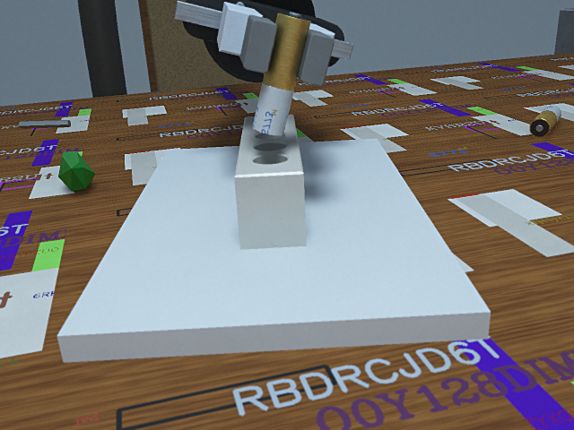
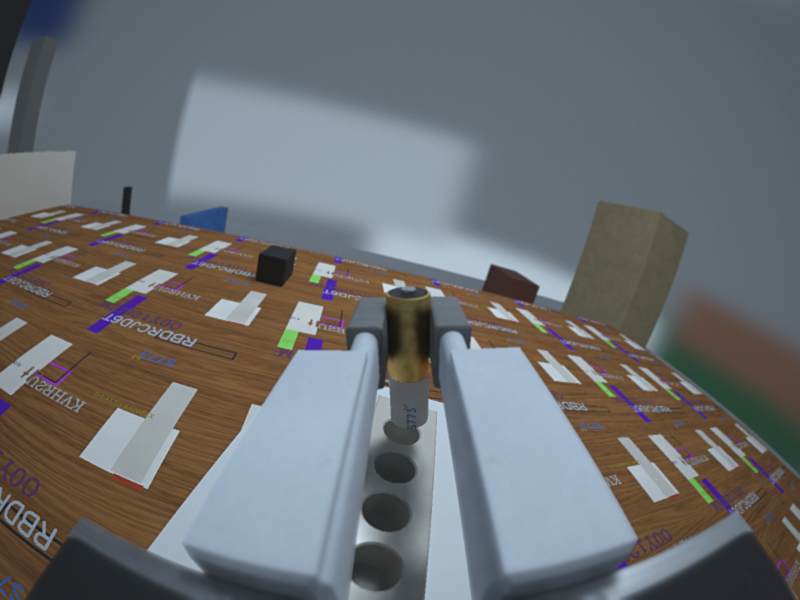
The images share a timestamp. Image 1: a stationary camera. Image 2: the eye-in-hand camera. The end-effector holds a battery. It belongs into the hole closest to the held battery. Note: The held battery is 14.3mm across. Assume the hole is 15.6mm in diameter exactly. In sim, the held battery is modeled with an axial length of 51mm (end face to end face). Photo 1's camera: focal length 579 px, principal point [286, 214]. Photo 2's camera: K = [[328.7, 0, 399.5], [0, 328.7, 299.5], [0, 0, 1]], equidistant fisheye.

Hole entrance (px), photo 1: [270, 158]
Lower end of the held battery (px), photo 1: [267, 131]
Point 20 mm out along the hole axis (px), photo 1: [267, 114]
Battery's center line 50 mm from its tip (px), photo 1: [294, 16]
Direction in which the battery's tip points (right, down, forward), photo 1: [-0.23, 0.91, 0.35]
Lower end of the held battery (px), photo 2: [409, 417]
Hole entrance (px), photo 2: [402, 430]
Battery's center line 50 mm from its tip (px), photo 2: [408, 292]
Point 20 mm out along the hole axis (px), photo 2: [415, 393]
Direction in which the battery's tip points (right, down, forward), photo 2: [0.02, 0.95, 0.30]
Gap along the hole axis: 1.1 cm
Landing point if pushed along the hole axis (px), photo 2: [401, 438]
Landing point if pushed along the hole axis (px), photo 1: [269, 155]
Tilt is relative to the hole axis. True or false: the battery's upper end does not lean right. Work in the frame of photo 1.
false
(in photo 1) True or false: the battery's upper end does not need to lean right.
true
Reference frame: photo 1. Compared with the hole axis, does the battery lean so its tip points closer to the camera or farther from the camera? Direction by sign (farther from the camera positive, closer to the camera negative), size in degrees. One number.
-1
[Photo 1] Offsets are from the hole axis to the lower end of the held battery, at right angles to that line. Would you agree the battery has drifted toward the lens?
No
